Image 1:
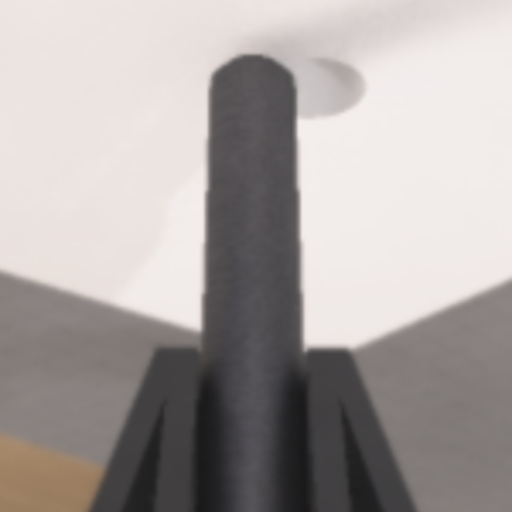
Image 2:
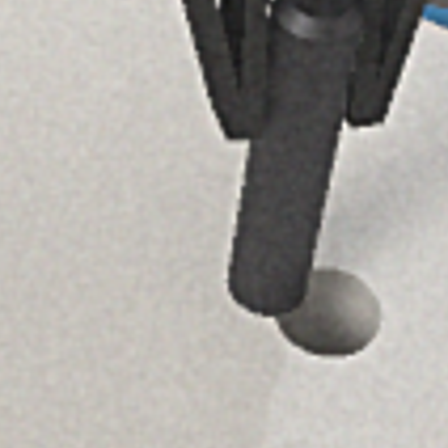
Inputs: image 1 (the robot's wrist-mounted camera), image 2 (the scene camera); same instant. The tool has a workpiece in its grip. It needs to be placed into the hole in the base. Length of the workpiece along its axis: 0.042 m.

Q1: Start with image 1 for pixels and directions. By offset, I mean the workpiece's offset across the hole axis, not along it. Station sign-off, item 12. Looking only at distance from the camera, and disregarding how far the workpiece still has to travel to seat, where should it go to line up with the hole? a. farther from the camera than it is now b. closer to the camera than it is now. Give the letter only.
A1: a

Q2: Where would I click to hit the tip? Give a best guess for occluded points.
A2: [252, 70]

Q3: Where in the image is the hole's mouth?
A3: [310, 89]

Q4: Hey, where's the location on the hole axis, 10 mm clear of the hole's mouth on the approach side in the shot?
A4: [315, 191]

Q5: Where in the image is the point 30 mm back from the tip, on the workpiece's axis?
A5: [252, 441]

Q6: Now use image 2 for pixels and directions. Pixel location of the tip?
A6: [265, 289]

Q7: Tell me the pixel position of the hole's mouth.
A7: [327, 312]

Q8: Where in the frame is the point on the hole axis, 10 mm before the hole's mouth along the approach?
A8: [341, 251]

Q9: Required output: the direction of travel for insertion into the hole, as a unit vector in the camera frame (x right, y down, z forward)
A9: [-0.06, 0.61, 0.79]

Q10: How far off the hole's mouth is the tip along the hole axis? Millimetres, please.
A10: 0.1 mm

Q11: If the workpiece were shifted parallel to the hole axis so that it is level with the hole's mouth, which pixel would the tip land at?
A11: [265, 290]

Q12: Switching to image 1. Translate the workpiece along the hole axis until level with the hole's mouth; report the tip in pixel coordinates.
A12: [252, 69]
